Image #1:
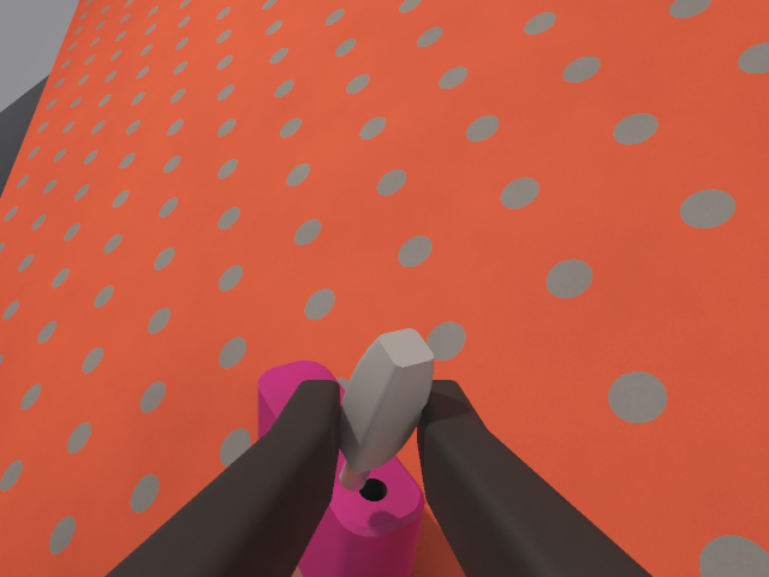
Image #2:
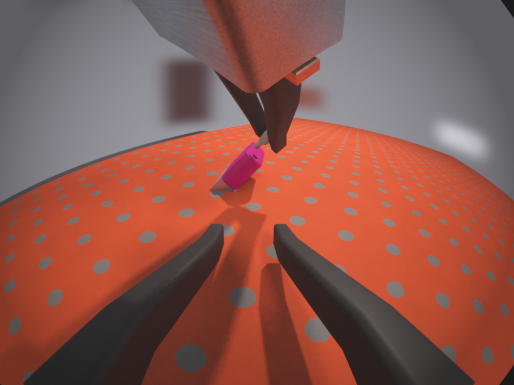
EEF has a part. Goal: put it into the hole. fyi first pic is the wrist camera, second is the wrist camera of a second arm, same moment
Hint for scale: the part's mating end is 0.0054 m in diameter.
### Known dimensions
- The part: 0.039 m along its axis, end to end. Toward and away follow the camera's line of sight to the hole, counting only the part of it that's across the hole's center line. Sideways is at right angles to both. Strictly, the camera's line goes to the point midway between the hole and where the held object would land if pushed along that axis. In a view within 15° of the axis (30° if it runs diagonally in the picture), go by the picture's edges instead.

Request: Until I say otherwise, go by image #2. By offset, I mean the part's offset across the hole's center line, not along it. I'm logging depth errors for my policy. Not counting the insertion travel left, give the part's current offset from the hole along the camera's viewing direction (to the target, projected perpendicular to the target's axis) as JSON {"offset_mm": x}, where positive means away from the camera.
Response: {"offset_mm": -2.1}

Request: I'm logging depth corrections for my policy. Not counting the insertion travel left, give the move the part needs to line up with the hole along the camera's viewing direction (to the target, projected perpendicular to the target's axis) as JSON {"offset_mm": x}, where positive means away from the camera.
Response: {"offset_mm": 2.1}

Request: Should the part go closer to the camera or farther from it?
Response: Farther

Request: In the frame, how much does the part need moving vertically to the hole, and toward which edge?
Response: 6.3 mm, toward the bottom edge

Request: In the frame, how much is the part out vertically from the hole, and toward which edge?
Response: 6.3 mm, toward the top edge

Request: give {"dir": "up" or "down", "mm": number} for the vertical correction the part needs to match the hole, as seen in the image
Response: {"dir": "down", "mm": 6.3}

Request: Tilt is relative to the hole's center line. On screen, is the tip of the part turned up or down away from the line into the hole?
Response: up

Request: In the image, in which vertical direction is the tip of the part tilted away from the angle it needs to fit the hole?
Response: Up

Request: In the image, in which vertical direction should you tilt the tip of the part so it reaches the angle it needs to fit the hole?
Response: Down

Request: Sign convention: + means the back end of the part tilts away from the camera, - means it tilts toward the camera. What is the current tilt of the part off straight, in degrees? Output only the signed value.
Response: -13
